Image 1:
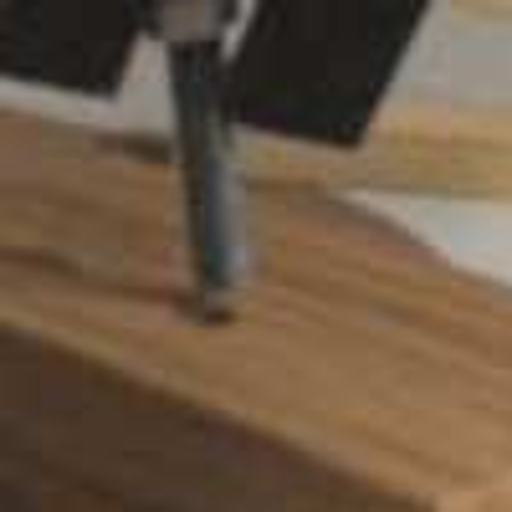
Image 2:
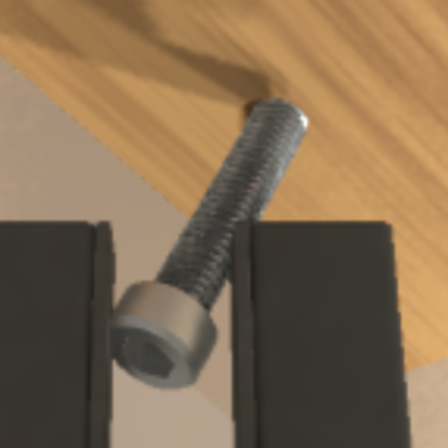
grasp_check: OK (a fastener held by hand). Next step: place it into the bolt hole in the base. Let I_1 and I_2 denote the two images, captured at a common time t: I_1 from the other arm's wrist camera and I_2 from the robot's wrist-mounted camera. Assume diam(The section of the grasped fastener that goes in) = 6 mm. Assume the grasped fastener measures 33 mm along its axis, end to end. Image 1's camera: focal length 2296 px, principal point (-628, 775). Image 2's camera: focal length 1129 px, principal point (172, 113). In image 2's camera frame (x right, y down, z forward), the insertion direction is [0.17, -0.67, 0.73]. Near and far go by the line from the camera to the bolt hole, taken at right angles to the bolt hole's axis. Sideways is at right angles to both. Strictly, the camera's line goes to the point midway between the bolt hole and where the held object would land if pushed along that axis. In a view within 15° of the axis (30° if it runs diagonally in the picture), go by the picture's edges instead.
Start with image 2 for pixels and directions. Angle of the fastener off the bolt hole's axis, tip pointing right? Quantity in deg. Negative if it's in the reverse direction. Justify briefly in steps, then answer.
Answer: Tip at (281, 118)
30 mm back along its center line: (159, 335)
If it were straight, that would be at (245, 354)
The difference has a component of 88.1 px left
At about 11.6 px/mm, that's 88.1 / 11.6 = 7.6 mm
Its back end leans asin(7.6 / 30) = 15° that way, so its tip points right
So: 15
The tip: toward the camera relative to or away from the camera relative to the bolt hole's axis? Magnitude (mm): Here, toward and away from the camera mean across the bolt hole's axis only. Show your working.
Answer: Image 2: tip at (281, 118), bolt hole at (267, 122)
Image 1: tip at (221, 285), bolt hole at (204, 315)
Let g be the gap along the axis, d the offset away from image 2's camera, and s the offset to the right in image 2
s ≈ 1.4 mm
In image 2 it looks -0.7 mm out along the axis: 0.68 g + 0.73 d - 0.01 s = -0.7
In image 1 it looks 3.3 mm out along the axis: 0.94 g - 0.34 d + 0.02 s = 3.3
Solving: g = 2.3 mm, d = -3.1 mm
So: Toward, 3.1 mm
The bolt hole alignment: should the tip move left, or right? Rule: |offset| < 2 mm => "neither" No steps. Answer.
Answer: neither
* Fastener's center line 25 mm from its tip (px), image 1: (195, 55)
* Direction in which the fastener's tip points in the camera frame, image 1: [0.28, 0.84, 0.47]
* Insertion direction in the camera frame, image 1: [0.03, 0.85, 0.53]
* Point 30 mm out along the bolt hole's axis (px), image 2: (229, 350)
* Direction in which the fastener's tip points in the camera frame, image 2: [0.42, -0.63, 0.66]
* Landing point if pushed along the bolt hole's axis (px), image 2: (284, 103)
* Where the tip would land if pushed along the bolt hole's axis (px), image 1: (218, 306)
